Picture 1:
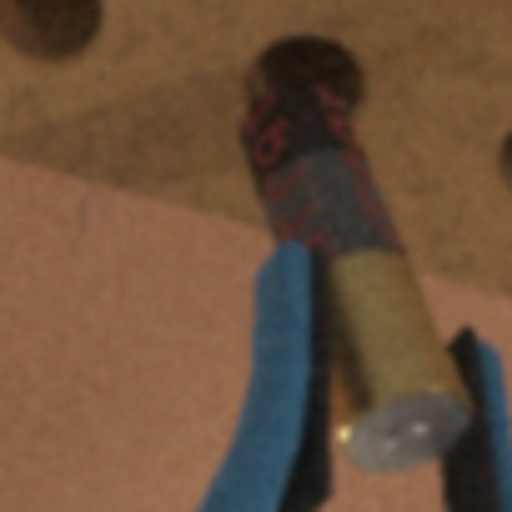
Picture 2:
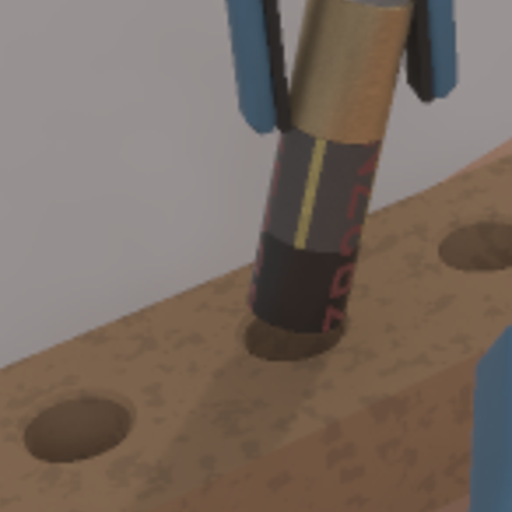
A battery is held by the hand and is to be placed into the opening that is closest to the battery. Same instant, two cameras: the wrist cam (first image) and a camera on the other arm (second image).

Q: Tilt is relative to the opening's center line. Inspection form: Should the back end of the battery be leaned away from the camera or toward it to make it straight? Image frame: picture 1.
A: The back end should be leaned 8.6° toward the camera.
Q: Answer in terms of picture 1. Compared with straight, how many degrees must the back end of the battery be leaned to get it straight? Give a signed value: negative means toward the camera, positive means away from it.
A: -8.6°
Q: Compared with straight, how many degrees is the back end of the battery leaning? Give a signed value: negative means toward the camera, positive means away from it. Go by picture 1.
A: +8.6°
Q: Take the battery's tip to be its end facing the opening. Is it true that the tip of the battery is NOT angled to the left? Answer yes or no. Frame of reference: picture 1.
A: no
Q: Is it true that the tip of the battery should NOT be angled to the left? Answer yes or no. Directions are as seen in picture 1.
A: yes
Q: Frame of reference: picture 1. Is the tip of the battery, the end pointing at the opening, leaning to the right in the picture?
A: No
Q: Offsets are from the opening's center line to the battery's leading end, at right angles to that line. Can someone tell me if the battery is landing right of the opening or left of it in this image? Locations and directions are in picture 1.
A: It's landing left of it.
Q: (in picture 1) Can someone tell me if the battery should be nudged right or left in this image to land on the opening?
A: It should be nudged right.
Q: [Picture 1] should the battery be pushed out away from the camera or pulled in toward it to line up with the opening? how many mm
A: pulled in toward the camera, 2.7 mm
